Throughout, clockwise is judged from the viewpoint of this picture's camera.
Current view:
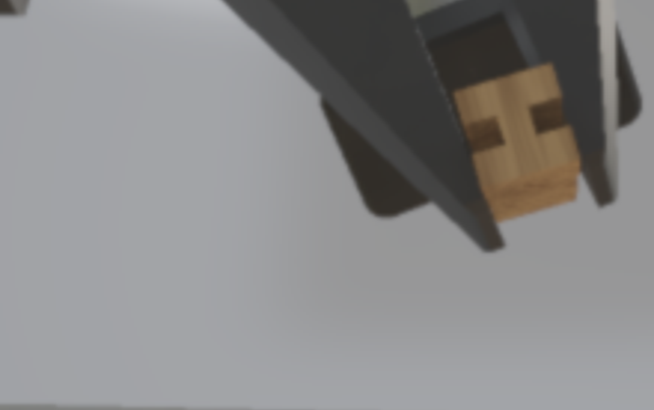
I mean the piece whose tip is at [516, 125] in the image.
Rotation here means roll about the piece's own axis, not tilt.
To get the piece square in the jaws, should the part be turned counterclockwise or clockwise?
Counterclockwise

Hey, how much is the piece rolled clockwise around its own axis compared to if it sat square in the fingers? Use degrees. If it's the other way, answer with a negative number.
6.0
